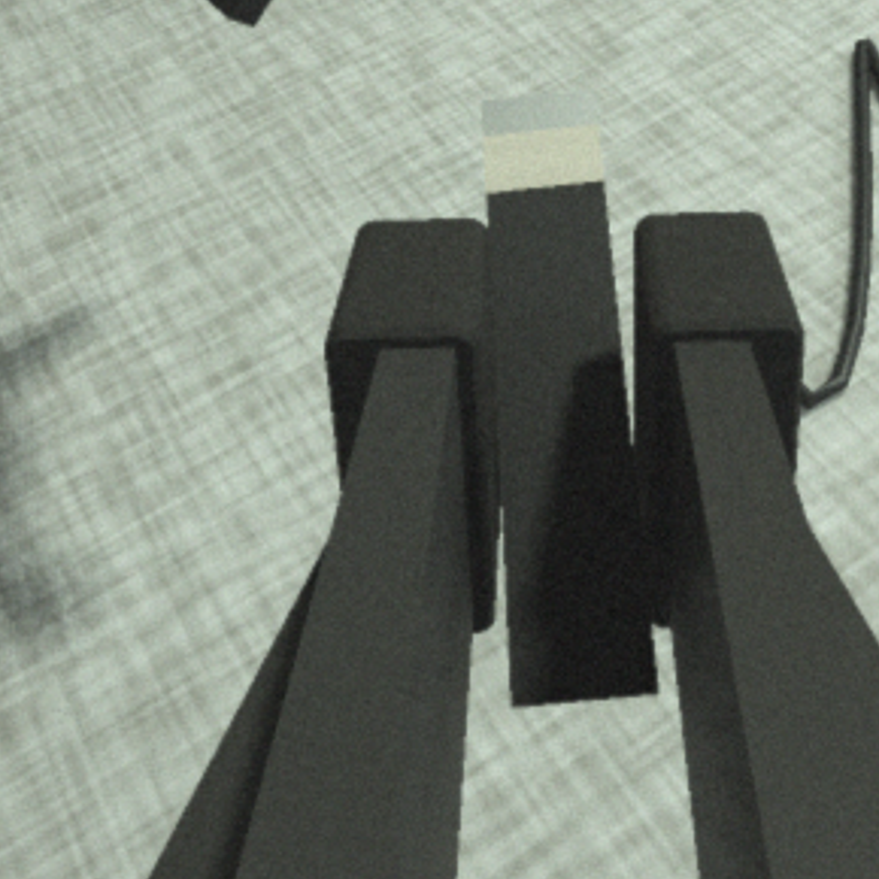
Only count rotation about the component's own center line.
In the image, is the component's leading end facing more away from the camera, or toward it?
Away
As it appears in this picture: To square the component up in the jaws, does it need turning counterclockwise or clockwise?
Clockwise
